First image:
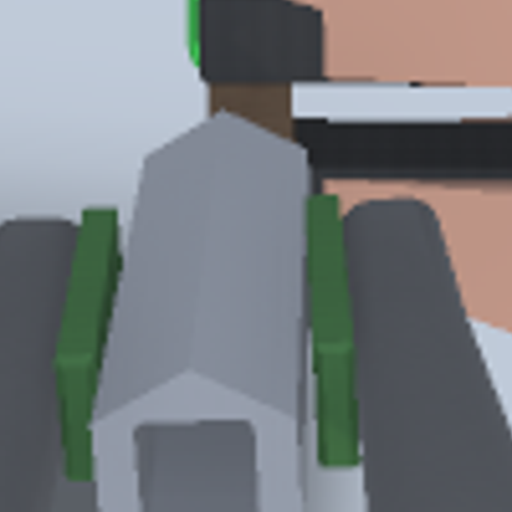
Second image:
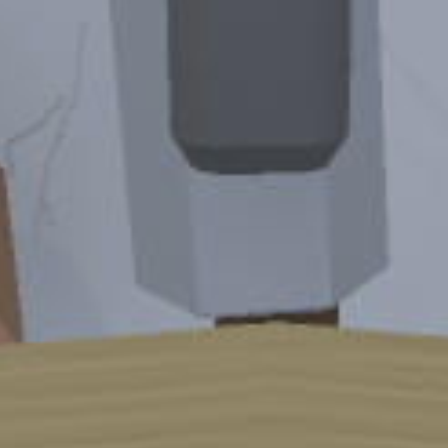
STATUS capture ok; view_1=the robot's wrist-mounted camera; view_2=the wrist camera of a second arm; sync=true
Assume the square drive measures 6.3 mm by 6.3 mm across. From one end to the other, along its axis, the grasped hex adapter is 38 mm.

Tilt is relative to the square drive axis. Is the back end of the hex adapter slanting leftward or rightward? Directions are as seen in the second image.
It slants leftward.
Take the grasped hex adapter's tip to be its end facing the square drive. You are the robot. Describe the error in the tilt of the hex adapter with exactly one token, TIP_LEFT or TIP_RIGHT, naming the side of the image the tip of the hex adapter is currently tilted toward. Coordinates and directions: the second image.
TIP_RIGHT
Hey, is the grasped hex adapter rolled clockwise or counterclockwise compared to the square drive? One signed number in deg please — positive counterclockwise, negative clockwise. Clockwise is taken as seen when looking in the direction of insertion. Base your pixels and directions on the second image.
2
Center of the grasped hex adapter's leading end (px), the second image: [262, 279]
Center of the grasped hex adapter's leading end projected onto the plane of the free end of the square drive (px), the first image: [229, 191]
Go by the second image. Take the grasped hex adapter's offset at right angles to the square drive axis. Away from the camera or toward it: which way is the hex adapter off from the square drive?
away
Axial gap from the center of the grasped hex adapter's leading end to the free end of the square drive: 1 mm
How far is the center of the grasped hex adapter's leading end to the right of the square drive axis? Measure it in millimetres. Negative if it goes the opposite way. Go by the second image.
-1
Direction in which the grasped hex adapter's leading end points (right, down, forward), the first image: [0.08, -0.42, 0.90]
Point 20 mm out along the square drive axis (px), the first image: [250, 293]
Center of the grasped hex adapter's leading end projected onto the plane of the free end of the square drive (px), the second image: [262, 289]
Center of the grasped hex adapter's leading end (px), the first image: [228, 194]
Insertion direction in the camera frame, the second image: [0.00, 0.88, 0.47]
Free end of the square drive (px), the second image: [276, 300]
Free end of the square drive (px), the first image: [250, 181]
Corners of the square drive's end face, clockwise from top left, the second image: [216, 278], [336, 278], [339, 323], [213, 323]
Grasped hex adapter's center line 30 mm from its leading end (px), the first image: [205, 404]
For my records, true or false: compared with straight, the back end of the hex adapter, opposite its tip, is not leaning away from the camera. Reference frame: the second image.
False
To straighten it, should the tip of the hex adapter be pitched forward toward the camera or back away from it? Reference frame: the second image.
The tip should be pitched back away from the camera.
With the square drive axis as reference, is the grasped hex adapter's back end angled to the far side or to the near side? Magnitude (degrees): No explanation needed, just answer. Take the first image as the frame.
Far side, 4°
